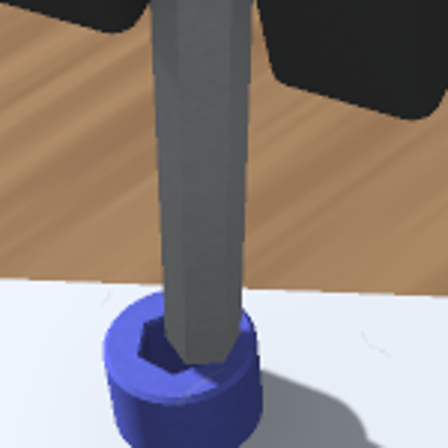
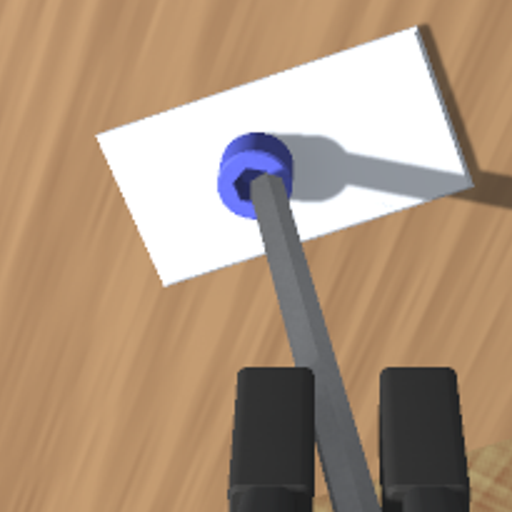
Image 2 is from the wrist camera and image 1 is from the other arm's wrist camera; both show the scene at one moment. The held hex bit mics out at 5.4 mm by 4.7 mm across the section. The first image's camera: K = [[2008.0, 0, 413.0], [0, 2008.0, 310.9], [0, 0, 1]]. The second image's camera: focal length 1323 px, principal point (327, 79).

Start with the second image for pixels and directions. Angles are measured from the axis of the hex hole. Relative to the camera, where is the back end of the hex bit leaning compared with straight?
Away from the camera
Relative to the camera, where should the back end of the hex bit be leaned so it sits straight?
Toward the camera
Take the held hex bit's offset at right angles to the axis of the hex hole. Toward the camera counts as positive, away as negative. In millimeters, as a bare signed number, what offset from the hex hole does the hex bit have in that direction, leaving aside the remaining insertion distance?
1
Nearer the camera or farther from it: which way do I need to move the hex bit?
Farther from it.
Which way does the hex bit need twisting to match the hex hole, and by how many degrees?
Counterclockwise, 19.8°
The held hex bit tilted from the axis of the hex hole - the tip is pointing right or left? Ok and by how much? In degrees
left, 13.5°
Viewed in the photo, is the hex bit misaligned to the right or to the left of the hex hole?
Right
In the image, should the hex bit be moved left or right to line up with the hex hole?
Left
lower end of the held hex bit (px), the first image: (203, 335)
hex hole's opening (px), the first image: (179, 341)
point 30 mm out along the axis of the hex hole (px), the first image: (133, 24)
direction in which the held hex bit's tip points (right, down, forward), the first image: [-0.09, 0.41, 0.91]
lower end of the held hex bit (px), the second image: (266, 185)
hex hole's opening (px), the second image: (254, 186)
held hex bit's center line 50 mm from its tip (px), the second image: (338, 444)
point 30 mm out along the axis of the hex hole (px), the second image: (242, 285)
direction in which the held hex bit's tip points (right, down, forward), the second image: [-0.21, -0.54, 0.81]
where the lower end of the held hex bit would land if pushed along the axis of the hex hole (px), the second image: (266, 183)
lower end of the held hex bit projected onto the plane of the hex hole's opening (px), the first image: (204, 343)
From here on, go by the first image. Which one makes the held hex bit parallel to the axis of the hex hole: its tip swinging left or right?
right
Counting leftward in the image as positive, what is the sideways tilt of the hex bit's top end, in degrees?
-2.7°
